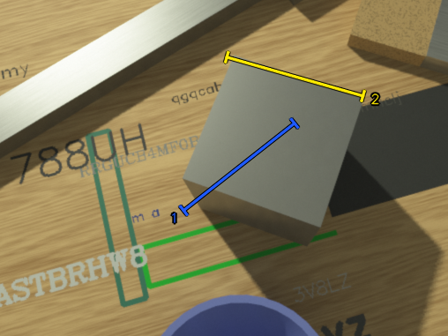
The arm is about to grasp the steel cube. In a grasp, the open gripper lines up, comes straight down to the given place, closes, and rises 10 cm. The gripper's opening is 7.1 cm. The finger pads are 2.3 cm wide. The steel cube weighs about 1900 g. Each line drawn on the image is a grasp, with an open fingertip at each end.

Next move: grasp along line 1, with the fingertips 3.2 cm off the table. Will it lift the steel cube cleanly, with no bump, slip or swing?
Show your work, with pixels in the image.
Open fingertips: (183, 210) and (294, 123)
Way in: a finger hits the steel cube at (282, 79).
Answer: No
